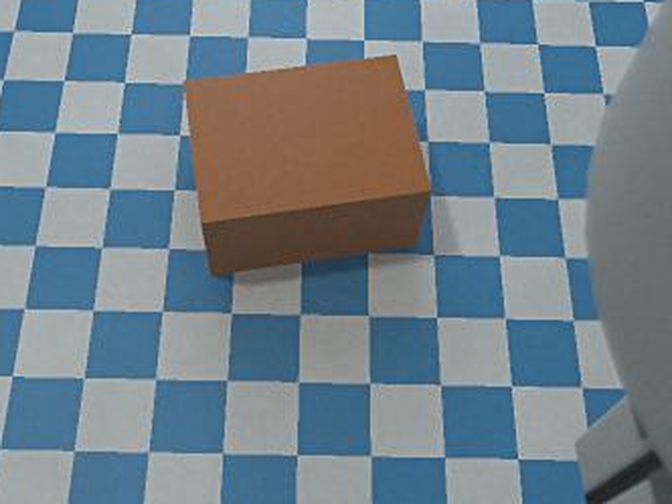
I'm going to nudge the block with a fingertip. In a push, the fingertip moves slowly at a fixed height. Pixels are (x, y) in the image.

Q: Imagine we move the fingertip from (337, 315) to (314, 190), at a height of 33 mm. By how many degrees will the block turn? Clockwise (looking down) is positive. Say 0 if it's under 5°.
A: 0
